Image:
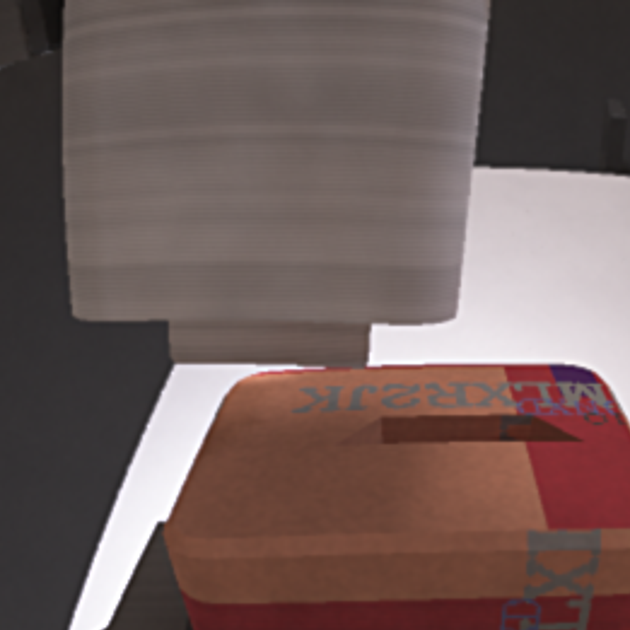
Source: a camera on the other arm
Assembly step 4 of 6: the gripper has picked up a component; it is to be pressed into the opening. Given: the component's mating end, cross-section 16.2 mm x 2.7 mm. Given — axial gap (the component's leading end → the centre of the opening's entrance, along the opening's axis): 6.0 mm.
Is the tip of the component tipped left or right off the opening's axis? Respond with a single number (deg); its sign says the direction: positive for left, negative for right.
6
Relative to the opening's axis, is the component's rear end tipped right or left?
Right
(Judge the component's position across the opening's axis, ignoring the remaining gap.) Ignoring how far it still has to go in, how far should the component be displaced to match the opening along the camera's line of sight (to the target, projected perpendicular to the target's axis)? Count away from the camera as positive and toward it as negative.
-2.9 mm
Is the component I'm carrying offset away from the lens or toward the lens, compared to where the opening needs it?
It's offset away from the lens.
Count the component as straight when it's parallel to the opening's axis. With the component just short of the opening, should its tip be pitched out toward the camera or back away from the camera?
Back away from the camera
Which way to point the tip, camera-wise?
Away from the camera.
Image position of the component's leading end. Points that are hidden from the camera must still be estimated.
(270, 360)
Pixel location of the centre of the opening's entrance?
(458, 428)
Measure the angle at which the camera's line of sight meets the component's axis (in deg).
72
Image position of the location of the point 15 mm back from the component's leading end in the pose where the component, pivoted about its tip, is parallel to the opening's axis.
(248, 179)
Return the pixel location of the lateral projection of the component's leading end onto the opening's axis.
(459, 361)
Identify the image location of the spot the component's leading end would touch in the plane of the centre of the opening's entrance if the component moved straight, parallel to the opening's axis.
(279, 424)
